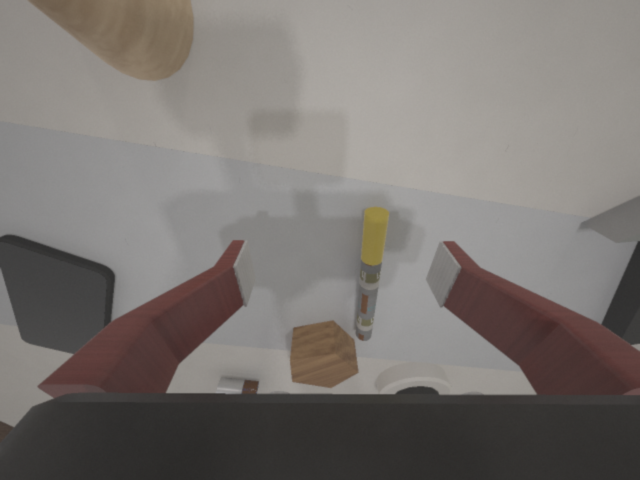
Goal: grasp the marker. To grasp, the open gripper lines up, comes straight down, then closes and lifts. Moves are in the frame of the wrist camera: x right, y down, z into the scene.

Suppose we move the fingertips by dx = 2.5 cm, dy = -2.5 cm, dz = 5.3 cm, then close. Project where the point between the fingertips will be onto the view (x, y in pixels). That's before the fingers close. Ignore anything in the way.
(371, 217)

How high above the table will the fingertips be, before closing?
0.8 cm

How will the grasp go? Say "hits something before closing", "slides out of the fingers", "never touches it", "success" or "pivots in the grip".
success
